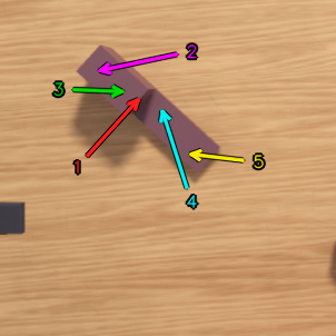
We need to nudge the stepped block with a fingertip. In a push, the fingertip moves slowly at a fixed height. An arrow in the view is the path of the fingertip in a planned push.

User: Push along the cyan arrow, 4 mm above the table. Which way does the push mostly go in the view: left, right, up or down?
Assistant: up

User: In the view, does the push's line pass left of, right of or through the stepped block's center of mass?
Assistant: Right of it

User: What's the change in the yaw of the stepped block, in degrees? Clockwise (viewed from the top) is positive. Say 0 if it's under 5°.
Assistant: -24
